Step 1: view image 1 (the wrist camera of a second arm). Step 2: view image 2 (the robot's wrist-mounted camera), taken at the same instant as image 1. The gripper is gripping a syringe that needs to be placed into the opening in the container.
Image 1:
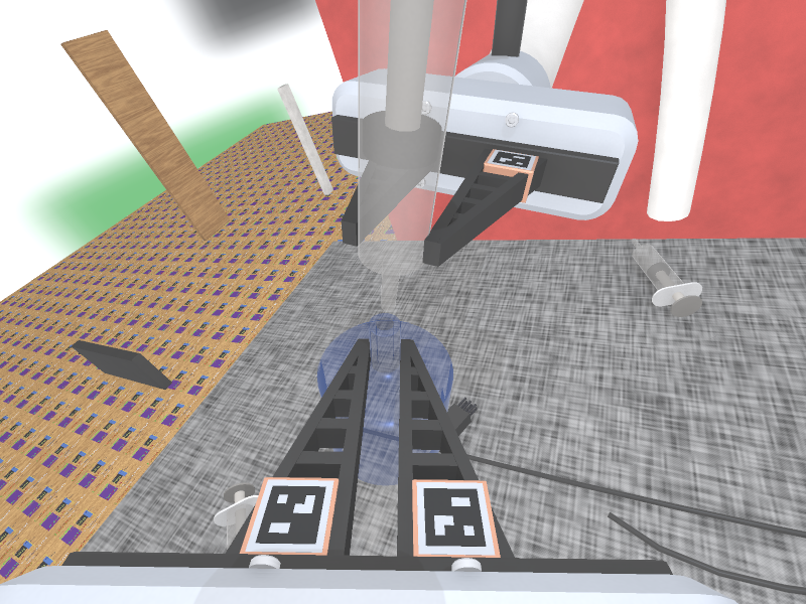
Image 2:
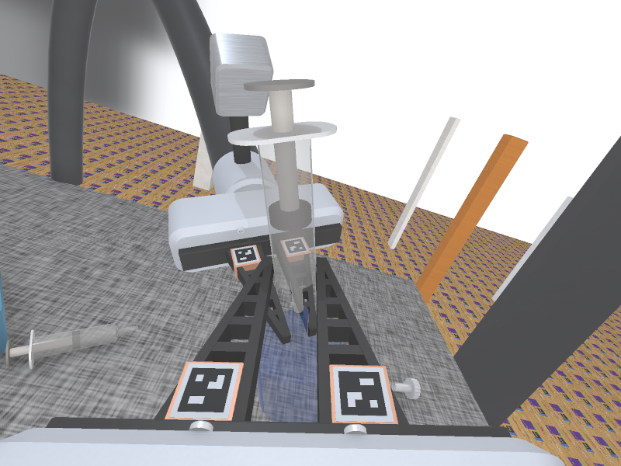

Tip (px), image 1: (388, 306)
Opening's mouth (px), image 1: (384, 323)
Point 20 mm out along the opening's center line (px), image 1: (383, 275)
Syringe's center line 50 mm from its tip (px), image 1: (400, 153)
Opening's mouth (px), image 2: (298, 311)
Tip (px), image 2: (298, 309)
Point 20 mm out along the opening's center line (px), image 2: (298, 281)
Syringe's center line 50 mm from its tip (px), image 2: (291, 221)
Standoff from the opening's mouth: 4.8 mm
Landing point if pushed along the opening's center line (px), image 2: (298, 316)
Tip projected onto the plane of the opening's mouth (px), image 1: (388, 317)
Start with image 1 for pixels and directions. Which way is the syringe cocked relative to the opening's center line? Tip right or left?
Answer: Left
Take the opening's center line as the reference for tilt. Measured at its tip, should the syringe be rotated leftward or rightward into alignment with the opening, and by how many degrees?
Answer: Rightward, 4°
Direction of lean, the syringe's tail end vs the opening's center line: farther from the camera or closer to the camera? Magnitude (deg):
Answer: Closer, 2°
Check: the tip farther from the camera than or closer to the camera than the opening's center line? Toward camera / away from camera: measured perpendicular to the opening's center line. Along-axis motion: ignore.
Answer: Farther
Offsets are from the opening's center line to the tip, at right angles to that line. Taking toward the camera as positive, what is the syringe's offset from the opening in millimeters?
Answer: -3.0 mm
